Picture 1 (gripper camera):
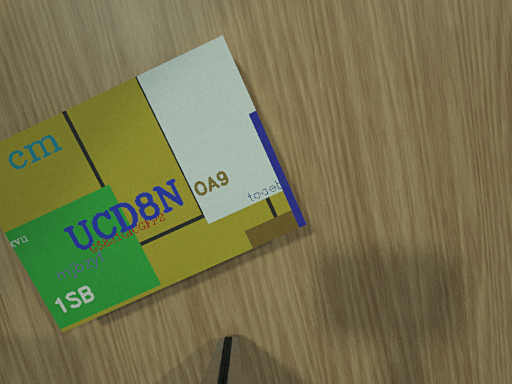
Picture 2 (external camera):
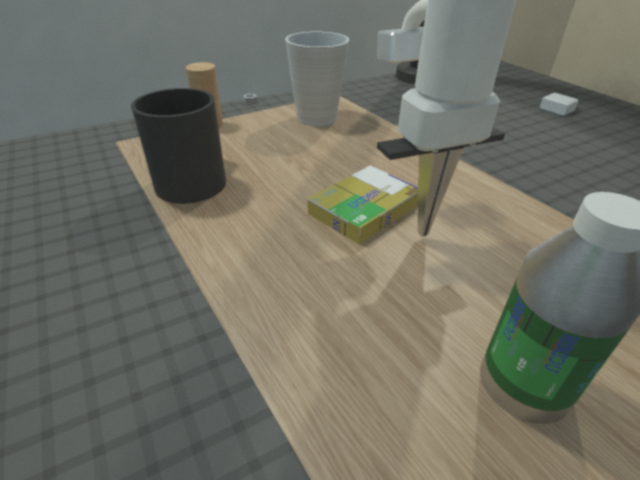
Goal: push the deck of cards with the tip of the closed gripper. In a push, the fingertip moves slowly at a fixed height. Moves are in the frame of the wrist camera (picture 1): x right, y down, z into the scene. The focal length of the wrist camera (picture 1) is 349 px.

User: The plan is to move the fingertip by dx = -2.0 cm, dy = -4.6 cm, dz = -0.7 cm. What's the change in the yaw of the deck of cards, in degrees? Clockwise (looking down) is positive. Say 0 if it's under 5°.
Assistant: 0

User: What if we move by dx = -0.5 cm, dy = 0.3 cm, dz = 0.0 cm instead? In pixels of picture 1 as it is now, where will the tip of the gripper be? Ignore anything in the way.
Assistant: (217, 353)

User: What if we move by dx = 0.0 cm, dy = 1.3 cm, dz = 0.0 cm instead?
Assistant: (228, 376)
